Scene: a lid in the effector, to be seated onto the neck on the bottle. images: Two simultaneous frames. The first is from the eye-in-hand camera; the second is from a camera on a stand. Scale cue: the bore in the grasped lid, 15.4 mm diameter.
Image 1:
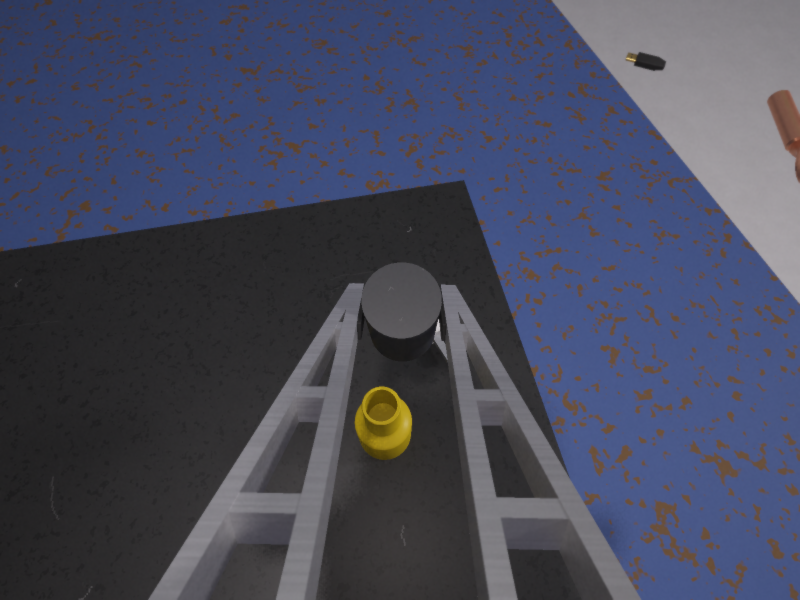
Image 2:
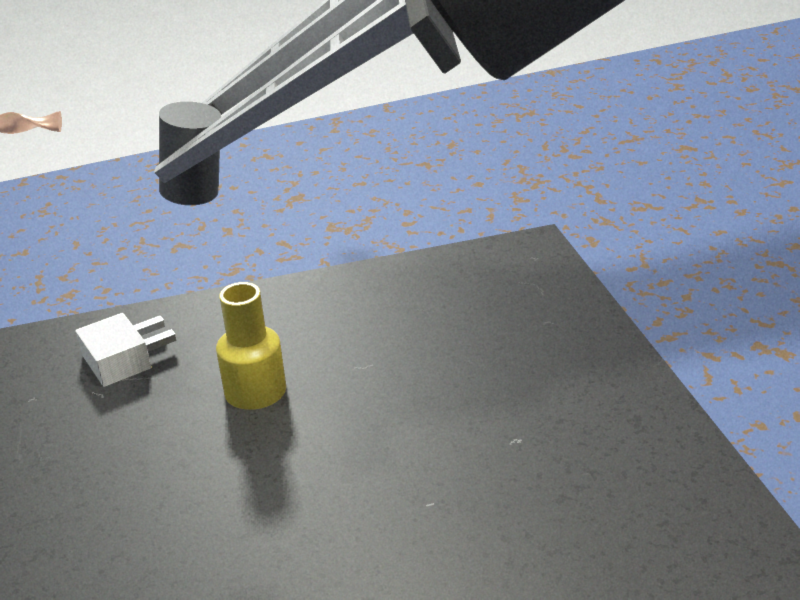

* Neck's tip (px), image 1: (381, 405)
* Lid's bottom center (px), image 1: (402, 329)
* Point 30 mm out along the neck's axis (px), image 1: (377, 378)
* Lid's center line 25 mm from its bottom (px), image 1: (401, 304)
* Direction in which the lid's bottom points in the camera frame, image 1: [0.02, 0.31, 0.95]
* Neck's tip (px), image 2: (239, 293)
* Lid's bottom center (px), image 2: (188, 191)
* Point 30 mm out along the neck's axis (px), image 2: (228, 221)
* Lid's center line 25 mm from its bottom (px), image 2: (190, 125)
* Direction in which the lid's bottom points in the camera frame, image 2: [-0.13, 0.82, 0.56]
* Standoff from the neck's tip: 38.9 mm
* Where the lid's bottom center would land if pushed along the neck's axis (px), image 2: (205, 284)
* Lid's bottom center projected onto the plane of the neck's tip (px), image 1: (402, 372)
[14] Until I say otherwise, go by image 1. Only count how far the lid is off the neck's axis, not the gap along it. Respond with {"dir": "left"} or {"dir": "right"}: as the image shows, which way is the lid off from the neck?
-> {"dir": "right"}
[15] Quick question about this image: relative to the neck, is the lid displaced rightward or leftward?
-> It's displaced rightward.
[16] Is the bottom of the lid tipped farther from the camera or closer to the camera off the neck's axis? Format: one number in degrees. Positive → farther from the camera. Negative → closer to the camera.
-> 10
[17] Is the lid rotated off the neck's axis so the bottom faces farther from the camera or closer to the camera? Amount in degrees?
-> Farther, 10°
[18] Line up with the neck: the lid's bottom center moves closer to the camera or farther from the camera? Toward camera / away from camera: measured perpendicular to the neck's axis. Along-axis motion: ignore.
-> Closer
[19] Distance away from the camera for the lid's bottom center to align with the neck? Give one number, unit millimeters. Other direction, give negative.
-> -12.4
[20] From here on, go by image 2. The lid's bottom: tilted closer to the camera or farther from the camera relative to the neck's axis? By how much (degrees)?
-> Farther, 2°
